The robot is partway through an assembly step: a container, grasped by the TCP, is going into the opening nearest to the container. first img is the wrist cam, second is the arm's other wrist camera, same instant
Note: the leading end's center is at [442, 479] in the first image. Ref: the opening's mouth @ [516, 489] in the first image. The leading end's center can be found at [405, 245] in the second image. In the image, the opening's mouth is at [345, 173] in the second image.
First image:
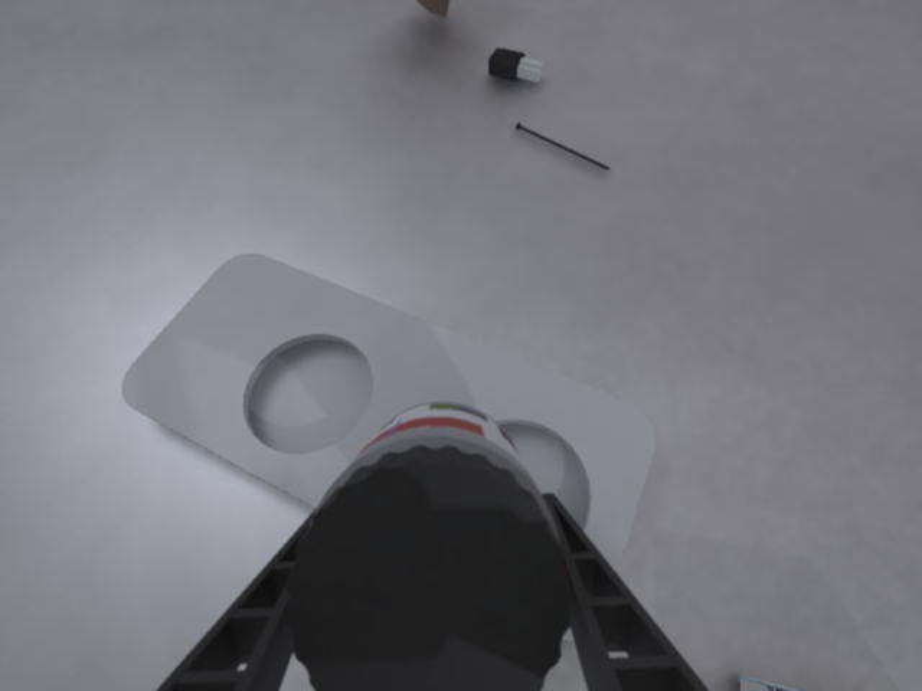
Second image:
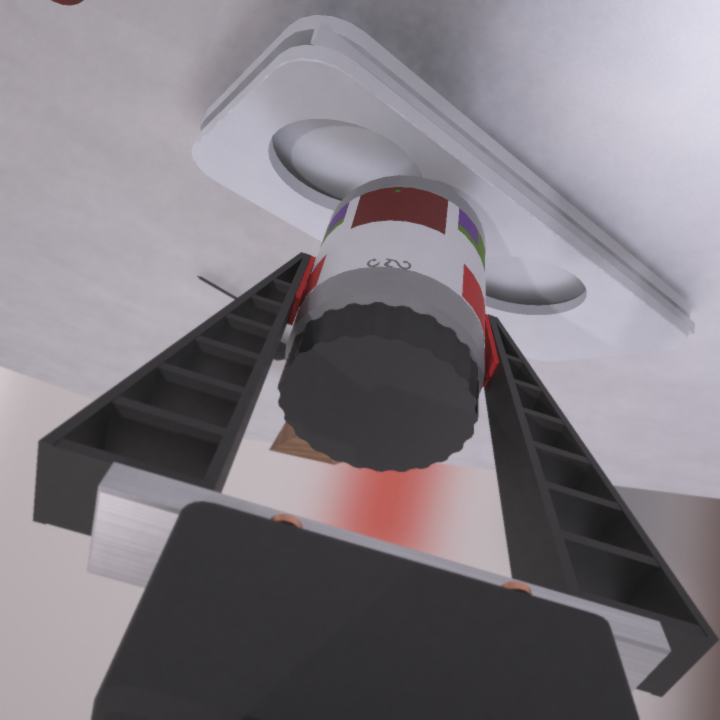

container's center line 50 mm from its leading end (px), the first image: [435, 542]
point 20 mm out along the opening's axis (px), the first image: [520, 476]
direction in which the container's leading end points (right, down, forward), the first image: [-0.01, 0.00, 1.00]
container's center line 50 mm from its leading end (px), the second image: [387, 344]
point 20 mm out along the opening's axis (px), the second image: [330, 224]
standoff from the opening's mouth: 19.6 mm
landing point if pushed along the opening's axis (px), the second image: [417, 196]
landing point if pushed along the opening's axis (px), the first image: [446, 492]
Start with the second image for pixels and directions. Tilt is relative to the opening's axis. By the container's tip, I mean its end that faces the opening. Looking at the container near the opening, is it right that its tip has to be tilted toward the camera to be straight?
Yes
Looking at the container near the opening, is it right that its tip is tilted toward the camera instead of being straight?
No
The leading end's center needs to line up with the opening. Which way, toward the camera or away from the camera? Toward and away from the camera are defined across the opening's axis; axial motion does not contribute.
toward
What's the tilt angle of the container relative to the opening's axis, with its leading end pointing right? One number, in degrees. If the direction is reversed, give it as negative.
-0.2
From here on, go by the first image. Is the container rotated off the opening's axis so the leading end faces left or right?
left
